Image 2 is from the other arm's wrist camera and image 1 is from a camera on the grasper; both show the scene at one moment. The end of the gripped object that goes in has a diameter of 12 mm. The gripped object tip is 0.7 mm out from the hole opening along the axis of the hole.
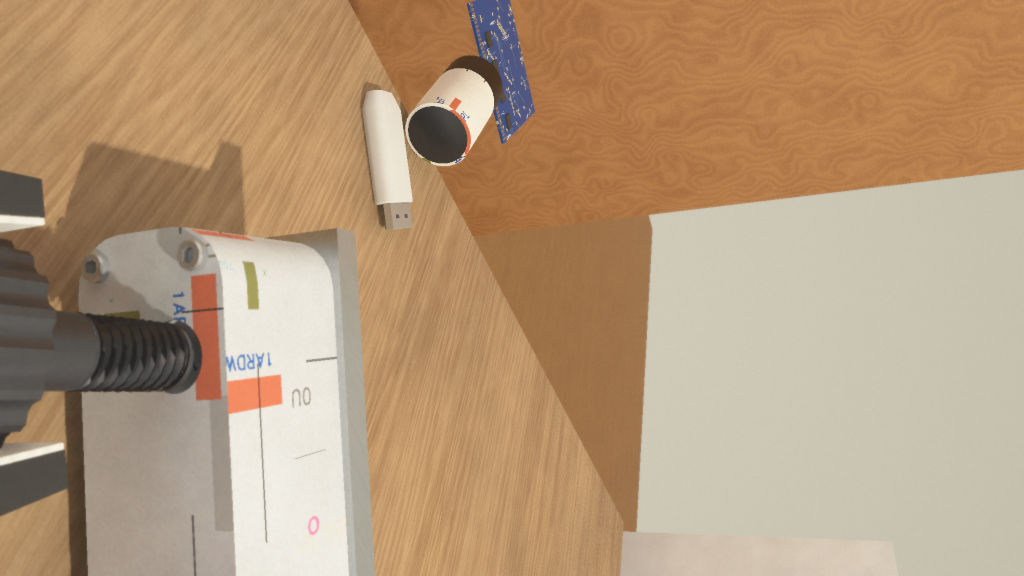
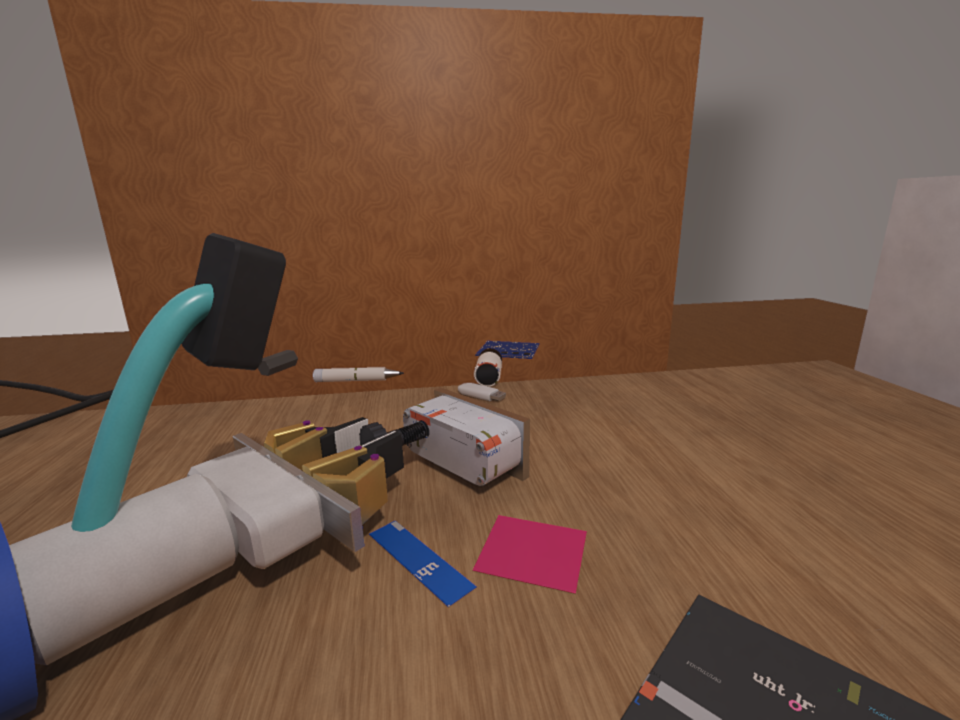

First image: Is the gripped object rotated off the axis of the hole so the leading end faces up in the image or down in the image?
down

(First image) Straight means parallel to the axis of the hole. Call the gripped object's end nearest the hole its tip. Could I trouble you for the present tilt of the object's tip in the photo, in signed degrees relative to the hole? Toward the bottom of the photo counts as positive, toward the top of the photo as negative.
+6°

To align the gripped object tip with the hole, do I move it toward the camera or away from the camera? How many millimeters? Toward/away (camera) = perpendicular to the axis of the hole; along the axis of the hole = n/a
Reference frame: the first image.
0 mm
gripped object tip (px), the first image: (169, 357)
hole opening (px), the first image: (173, 356)
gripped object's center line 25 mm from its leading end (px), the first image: (24, 349)
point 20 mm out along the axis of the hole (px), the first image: (63, 365)
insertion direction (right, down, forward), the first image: [0.35, 0.03, 0.94]
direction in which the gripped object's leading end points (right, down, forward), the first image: [0.35, 0.14, 0.93]
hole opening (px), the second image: (423, 429)
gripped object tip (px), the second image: (422, 429)
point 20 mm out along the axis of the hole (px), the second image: (399, 439)
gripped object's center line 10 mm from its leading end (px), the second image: (410, 433)
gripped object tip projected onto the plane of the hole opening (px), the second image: (423, 429)
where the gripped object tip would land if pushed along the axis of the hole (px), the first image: (172, 356)

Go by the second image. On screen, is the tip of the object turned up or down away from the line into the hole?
down

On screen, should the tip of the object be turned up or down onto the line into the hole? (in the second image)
up

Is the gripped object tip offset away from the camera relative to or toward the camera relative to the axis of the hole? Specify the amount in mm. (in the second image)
0 mm
